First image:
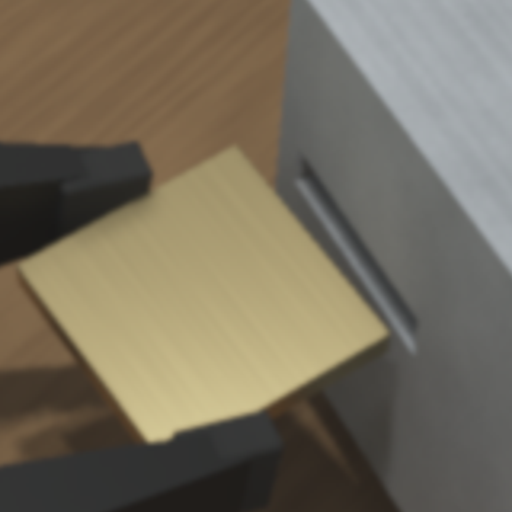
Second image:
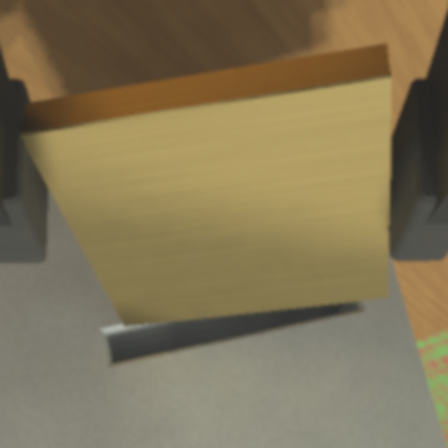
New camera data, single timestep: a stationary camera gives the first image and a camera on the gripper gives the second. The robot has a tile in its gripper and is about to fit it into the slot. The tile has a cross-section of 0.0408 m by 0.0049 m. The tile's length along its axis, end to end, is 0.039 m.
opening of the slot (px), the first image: [354, 248]
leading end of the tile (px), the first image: [311, 245]
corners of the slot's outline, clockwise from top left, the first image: [299, 153], [415, 320], [411, 347], [296, 180]
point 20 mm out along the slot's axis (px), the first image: [231, 276]
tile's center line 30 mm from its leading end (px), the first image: [142, 341]
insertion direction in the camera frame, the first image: [0.93, -0.18, 0.33]
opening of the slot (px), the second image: [233, 320]
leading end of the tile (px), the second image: [252, 299]
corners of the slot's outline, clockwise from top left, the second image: [104, 332], [351, 278], [360, 308], [111, 362]
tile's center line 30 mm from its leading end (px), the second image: [214, 154]
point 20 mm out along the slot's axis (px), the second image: [238, 261]
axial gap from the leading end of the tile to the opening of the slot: 6 mm
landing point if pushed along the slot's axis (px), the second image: [250, 314]
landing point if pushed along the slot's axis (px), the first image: [345, 237]
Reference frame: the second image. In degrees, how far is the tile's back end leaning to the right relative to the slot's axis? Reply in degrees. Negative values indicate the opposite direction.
-13.1
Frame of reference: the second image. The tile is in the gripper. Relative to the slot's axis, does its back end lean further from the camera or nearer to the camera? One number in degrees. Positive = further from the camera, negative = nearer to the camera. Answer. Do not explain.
9.2
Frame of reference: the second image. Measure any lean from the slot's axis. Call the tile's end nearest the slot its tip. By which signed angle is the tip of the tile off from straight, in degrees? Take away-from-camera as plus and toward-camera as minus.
-9.2°
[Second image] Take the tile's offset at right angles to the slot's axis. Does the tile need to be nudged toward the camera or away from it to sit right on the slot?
Toward it
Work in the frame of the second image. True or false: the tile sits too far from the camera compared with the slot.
True
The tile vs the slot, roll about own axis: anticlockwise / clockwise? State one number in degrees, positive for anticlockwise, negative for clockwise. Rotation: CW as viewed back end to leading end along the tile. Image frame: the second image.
-12.5
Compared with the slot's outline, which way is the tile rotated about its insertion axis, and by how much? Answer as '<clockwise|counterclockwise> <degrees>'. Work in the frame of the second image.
clockwise 12.5
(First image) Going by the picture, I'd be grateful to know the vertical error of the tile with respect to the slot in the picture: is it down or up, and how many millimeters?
Up, 2 mm
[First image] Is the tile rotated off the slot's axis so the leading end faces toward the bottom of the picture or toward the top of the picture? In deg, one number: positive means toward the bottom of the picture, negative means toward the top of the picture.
-15.8
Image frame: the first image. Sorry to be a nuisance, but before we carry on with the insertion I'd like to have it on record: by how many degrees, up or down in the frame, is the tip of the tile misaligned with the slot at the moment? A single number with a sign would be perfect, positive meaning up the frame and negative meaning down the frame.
+15.8°
